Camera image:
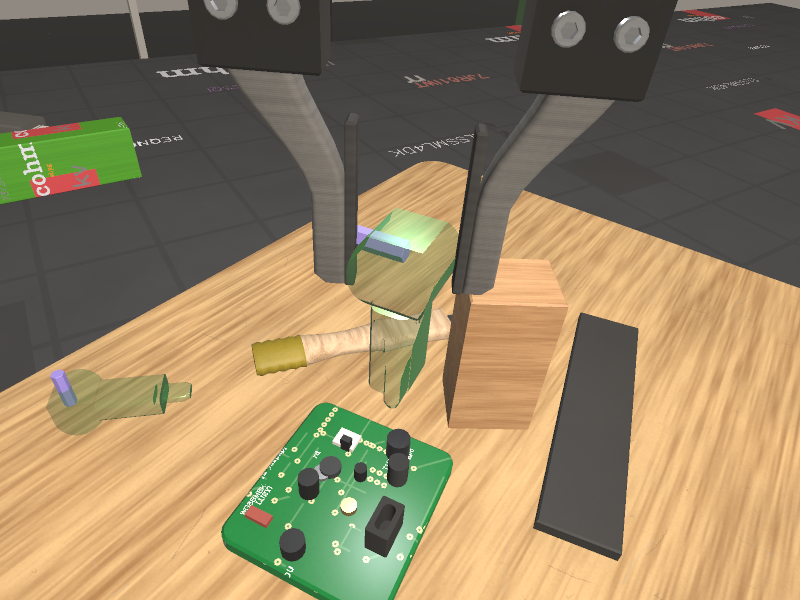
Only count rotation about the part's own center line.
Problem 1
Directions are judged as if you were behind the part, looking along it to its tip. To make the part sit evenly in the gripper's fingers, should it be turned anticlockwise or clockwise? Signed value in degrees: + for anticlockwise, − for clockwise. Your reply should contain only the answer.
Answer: 22
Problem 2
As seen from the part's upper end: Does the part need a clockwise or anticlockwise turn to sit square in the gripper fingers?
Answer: Anticlockwise
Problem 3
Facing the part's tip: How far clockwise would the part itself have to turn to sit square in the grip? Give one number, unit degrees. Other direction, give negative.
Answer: 22
